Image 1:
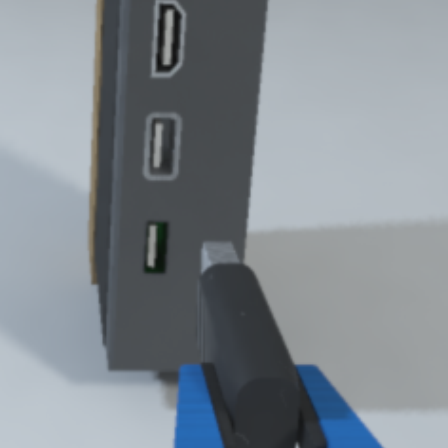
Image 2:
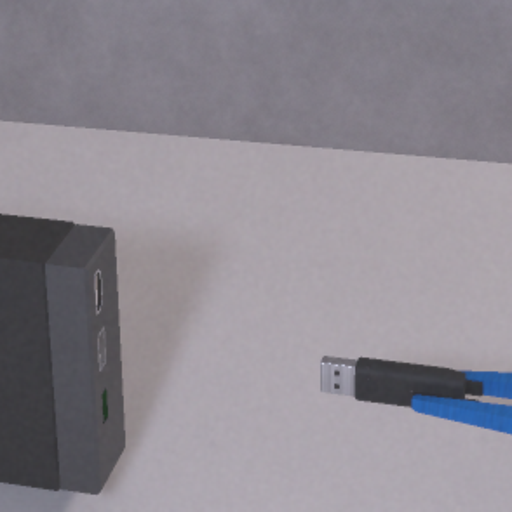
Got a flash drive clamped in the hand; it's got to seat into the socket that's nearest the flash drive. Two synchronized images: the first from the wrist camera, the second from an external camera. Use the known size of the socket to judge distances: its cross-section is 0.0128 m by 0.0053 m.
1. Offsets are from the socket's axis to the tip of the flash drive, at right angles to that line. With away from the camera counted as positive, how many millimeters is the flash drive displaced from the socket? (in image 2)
1 mm
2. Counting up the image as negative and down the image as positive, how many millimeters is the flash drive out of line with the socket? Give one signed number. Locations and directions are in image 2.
-1 mm
